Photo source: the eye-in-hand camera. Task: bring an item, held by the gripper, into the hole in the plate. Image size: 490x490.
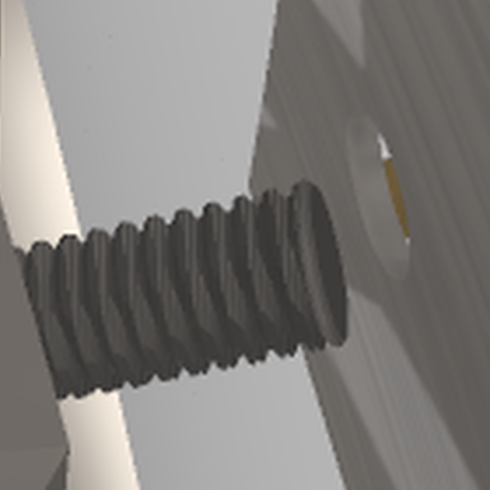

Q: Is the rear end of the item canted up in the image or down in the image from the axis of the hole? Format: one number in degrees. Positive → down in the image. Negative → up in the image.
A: -3

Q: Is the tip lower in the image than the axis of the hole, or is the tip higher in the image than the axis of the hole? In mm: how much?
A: Lower, 2 mm

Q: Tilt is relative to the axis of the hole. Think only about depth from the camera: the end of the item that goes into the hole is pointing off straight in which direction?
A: Toward the camera
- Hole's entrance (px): x=377, y=194
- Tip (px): x=330, y=262
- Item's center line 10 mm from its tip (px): x=124, y=306
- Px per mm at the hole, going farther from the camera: 5.5
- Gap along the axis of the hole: 3 mm
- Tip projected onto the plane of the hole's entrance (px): x=393, y=244
